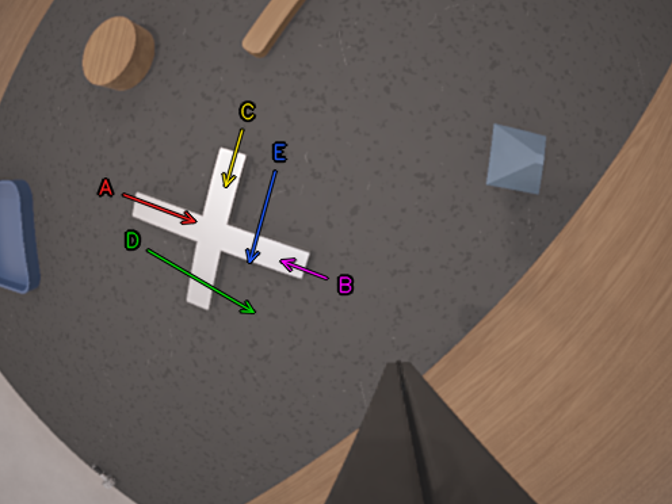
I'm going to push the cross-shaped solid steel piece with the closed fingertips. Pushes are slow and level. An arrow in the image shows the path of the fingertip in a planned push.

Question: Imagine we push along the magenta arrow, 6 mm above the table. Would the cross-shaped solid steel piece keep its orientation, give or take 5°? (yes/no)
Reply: yes
